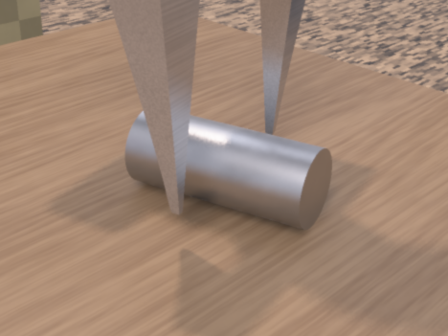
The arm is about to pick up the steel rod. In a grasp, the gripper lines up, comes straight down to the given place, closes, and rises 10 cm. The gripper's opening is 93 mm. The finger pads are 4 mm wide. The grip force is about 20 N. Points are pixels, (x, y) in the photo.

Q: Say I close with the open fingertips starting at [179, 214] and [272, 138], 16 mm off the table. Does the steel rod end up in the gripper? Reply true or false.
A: true
